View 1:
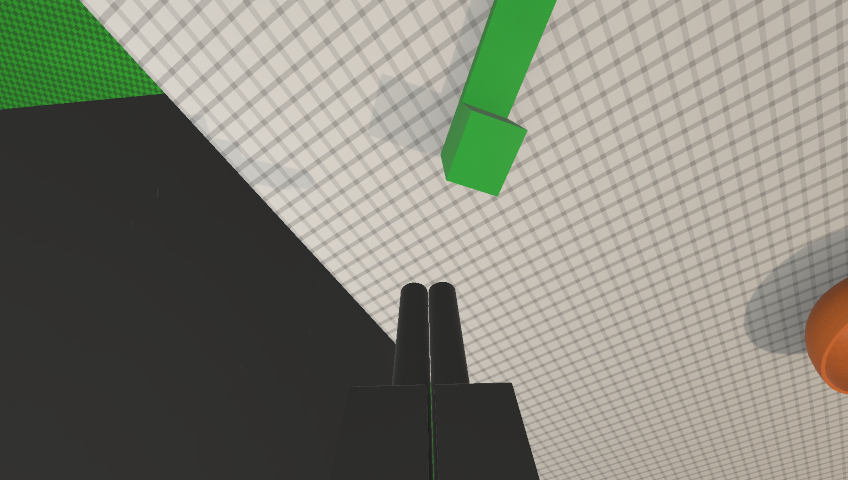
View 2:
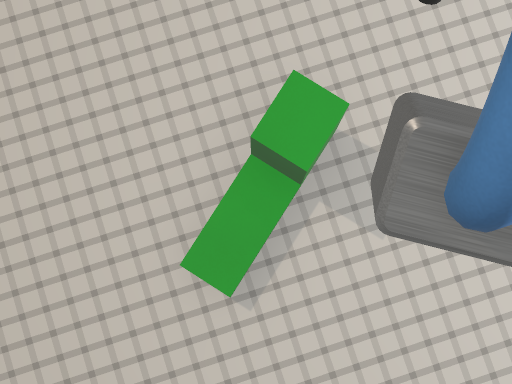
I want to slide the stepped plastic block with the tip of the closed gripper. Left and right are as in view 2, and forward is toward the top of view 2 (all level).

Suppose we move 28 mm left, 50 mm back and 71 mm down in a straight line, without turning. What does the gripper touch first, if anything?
The stepped plastic block
